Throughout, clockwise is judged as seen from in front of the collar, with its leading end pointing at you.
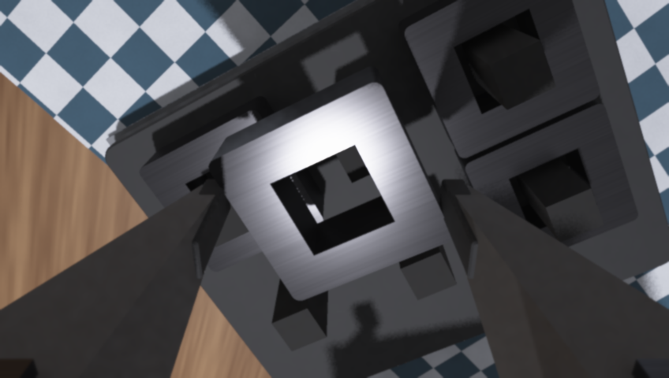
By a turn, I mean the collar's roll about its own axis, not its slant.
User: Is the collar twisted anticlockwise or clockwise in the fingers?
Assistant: Clockwise

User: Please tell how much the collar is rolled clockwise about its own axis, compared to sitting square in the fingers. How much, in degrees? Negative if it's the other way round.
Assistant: 27
